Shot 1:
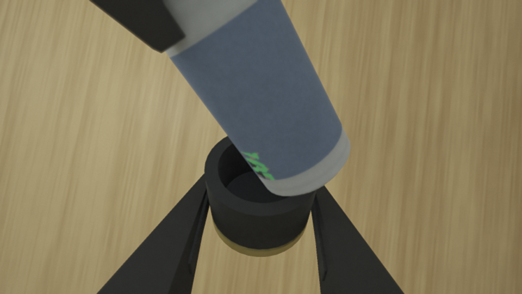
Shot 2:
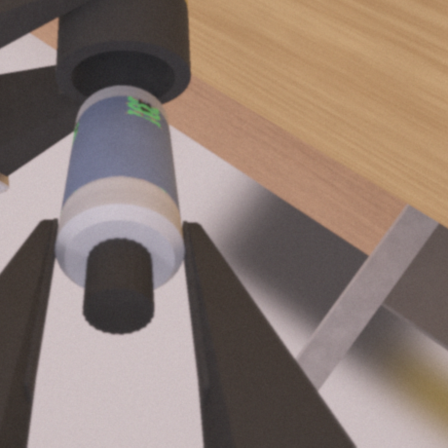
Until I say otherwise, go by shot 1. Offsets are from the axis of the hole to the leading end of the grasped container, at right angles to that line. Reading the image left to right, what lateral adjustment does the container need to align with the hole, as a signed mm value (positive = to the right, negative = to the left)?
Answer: -12.5 mm
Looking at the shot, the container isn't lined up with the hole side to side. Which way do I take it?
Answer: Left
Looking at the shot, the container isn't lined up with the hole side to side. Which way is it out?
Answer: Right
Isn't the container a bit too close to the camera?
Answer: Yes
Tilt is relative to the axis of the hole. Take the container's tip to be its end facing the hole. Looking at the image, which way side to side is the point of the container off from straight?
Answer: Right
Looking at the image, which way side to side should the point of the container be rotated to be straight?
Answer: Left
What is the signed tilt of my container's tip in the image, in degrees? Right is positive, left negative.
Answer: 34°
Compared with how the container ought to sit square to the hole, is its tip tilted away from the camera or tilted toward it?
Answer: Toward it
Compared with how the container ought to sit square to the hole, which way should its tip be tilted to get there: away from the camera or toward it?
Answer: Away from the camera
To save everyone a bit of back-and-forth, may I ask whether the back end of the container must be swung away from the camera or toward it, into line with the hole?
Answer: Toward
